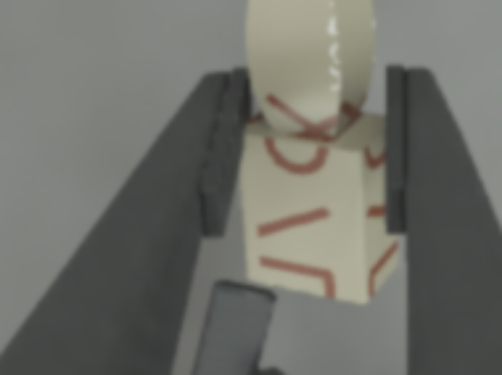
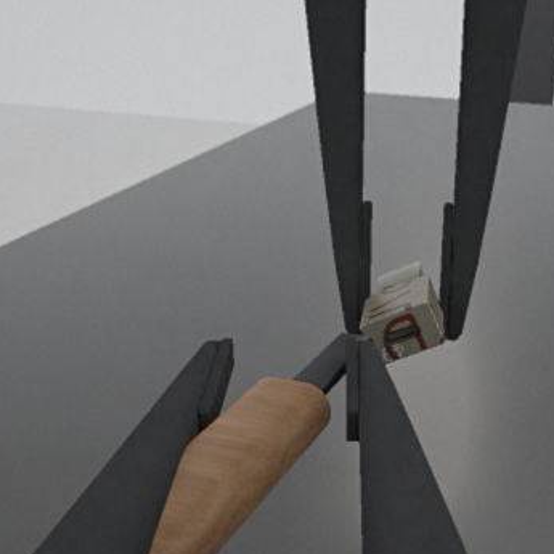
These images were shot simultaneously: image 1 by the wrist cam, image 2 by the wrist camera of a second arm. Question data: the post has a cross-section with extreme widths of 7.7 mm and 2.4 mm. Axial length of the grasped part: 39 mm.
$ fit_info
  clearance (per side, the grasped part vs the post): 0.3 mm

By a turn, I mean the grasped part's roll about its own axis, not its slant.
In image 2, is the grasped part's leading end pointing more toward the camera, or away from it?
toward
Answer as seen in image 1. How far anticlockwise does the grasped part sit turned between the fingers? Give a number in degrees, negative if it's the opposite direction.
-23
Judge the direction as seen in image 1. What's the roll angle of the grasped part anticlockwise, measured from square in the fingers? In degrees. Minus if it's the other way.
-23
